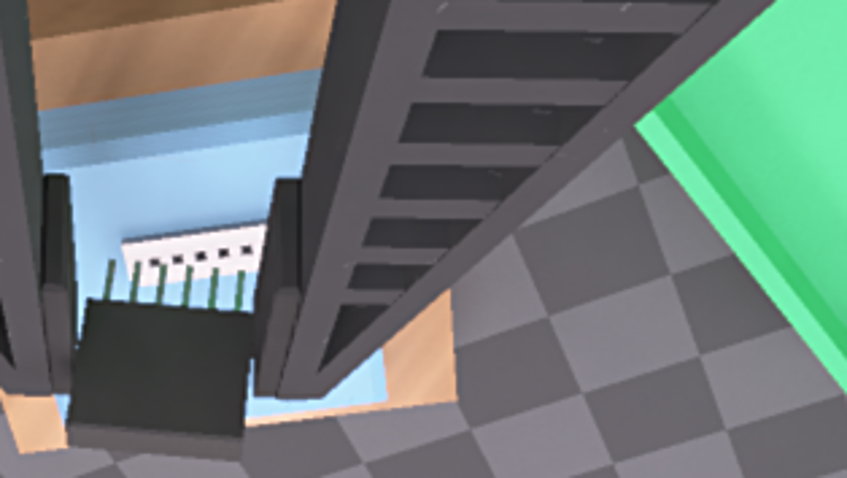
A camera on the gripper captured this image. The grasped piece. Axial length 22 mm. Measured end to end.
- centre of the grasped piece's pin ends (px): [177, 267]
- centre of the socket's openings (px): [211, 255]
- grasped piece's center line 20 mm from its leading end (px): [155, 426]
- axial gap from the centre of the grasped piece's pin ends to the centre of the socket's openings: 16.3 mm
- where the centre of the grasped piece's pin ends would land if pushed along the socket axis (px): [176, 161]
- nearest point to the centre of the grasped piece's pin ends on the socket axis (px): [214, 360]
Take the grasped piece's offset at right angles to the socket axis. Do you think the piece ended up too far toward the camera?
Yes
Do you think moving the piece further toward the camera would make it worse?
Yes
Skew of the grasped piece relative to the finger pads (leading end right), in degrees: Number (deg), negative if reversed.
6
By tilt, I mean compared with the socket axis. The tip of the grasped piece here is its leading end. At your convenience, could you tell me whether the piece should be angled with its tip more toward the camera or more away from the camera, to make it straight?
Away
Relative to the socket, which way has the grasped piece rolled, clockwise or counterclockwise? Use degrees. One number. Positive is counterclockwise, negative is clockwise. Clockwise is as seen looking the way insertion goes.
-11
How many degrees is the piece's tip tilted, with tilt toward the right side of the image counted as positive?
6°
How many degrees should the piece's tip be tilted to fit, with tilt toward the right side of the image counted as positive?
-6°
